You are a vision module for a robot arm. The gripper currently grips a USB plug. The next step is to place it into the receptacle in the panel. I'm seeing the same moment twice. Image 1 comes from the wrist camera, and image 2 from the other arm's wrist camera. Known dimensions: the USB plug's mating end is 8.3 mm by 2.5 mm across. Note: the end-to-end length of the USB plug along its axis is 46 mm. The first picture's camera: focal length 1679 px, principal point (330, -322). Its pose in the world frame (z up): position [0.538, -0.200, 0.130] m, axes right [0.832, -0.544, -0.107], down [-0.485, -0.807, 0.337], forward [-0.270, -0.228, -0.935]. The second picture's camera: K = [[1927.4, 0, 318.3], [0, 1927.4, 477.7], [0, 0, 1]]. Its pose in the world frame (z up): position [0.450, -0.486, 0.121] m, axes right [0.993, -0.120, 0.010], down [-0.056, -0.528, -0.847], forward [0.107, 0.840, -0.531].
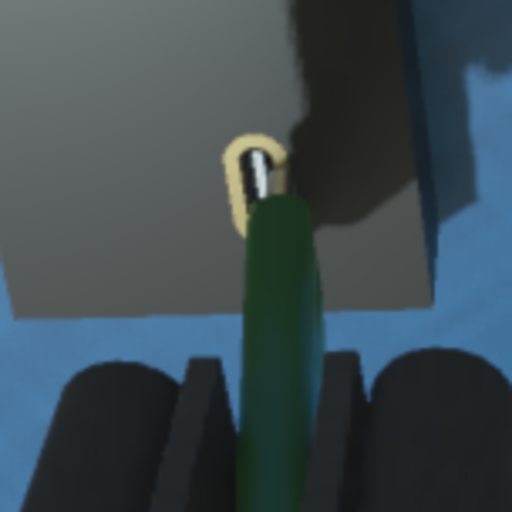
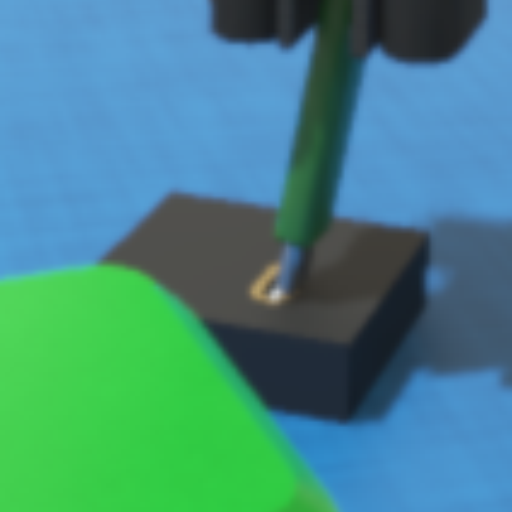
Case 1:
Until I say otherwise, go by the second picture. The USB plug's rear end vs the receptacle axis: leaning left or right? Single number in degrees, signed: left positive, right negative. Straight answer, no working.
-11
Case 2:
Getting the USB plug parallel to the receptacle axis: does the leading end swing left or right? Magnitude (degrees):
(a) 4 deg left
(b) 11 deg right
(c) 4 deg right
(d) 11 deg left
b
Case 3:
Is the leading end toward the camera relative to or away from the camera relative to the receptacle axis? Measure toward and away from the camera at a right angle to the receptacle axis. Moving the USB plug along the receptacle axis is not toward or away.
Toward
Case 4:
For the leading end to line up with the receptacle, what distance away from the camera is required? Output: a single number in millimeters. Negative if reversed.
2.2
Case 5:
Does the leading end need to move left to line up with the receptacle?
Yes
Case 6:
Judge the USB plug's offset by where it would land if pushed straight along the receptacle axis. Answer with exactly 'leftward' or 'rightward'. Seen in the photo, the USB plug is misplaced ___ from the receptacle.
rightward
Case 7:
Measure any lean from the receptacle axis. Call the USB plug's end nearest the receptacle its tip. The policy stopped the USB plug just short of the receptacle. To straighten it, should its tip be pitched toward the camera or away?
Its tip should be pitched away from the camera.
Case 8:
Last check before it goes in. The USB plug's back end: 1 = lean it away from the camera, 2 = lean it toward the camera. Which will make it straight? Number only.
2
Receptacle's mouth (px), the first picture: (261, 190)
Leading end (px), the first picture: (285, 211)
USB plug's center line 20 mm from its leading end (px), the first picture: (285, 346)
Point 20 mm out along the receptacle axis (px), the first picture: (221, 357)
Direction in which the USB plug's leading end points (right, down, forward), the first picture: [-0.03, -0.19, 0.98]
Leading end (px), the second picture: (291, 284)
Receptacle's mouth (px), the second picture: (281, 282)
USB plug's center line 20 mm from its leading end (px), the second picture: (322, 134)
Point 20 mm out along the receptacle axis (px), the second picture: (281, 134)
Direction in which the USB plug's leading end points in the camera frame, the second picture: [-0.20, 0.87, 0.45]
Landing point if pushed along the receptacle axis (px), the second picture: (291, 290)
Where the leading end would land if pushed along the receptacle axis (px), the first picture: (286, 205)
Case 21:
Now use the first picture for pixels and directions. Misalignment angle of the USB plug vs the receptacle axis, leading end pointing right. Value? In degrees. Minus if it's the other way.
-6
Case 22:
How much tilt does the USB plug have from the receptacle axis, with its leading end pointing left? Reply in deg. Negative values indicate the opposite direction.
6
